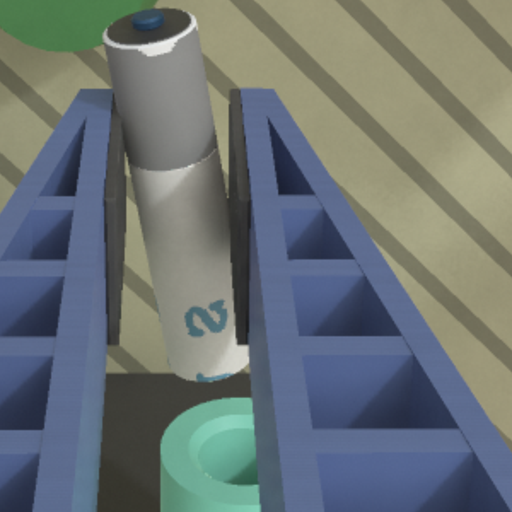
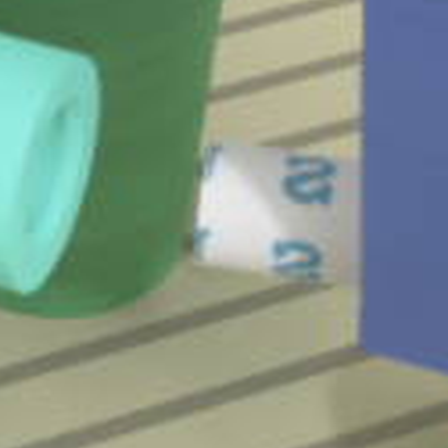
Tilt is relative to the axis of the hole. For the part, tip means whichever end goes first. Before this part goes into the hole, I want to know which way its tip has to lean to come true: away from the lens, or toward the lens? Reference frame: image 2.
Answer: Away from the lens
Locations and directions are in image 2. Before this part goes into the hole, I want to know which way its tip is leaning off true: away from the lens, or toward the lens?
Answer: Toward the lens
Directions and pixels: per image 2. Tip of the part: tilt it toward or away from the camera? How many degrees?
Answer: Away, 7°
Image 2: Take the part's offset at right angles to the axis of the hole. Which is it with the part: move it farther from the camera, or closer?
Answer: Move it closer to the camera, 4.4 mm.
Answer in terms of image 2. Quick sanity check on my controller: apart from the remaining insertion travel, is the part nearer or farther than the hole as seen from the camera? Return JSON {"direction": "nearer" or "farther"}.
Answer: {"direction": "farther"}
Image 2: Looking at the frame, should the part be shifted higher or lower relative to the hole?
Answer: Lower
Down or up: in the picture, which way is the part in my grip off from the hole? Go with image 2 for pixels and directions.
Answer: up
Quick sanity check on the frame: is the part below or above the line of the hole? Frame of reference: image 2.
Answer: Above
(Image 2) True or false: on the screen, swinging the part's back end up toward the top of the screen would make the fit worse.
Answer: True
